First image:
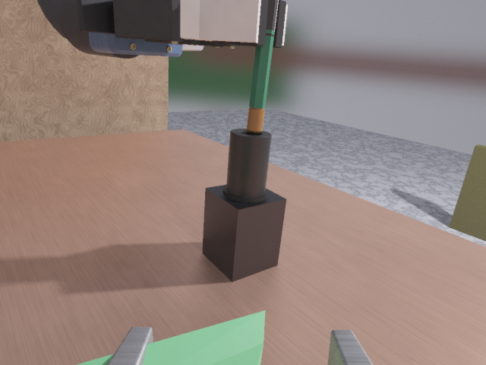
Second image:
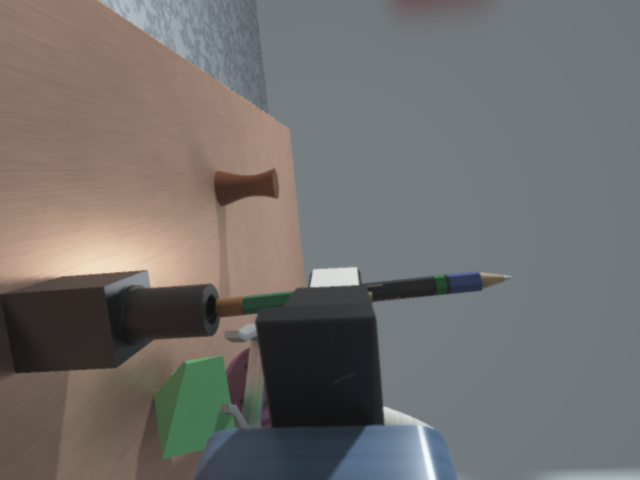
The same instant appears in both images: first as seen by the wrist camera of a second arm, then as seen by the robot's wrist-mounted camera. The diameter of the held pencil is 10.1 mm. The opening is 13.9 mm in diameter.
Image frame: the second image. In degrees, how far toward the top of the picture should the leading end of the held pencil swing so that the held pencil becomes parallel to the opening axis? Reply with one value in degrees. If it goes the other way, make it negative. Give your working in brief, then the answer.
Leading end at (217, 308)
50 mm back along its center line: (311, 298)
If it were straight, that would be at (312, 302)
The difference has a component of 3.6 px toward the top of the picture
At about 1.97 px/mm, that's 3.6 / 1.97 = 1.8 mm
Its back end leans asin(1.8 / 50) = 2° that way, so its leading end points toward the bottom of the picture
Answer: 2

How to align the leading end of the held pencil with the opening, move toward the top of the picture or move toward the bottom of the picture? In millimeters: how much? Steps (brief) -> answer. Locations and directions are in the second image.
Leading end at (217, 308), opening at (211, 309)
Gap along the axis ≈ 1.7 mm
Pushed straight in, it lands at (214, 308)
Its miss has a component of 0.9 px toward the top of the picture
Scale that way ≈ 1.95 px/mm
Offset = 0.9 / 1.95 = 0.5 mm
Answer: down, 0.5 mm

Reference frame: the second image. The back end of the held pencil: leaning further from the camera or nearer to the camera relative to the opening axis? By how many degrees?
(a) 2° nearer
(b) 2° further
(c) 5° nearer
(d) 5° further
a

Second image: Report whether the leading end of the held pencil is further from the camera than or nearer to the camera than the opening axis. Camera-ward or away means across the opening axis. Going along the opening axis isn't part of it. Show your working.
The second image: leading end at (217, 308), opening at (211, 309)
The first image: leading end at (254, 131), opening at (251, 132)
Let g be the gap along the axis, d the offset away from the second image's camera, and s the offset downward in the second image
s ≈ -0.5 mm
In the second image it looks 3.0 mm out along the axis: 0.93 g + 0.36 d = 3.0
In the first image it looks 0.9 mm out along the axis: 0.98 g - 0.18 d - 0.07 s = 0.9
Solving: g = 1.6 mm, d = 4.1 mm
Answer: further
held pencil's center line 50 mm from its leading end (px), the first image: (264, 47)
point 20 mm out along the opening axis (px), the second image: (249, 307)
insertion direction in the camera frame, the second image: [-0.99, 0.08, 0.08]
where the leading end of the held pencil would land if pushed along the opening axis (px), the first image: (254, 133)

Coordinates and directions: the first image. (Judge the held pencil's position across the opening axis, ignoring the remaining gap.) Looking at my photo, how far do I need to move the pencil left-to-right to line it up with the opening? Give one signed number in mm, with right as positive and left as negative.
-2.0 mm

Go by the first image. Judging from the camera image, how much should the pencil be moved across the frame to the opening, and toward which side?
2.0 mm toward the left
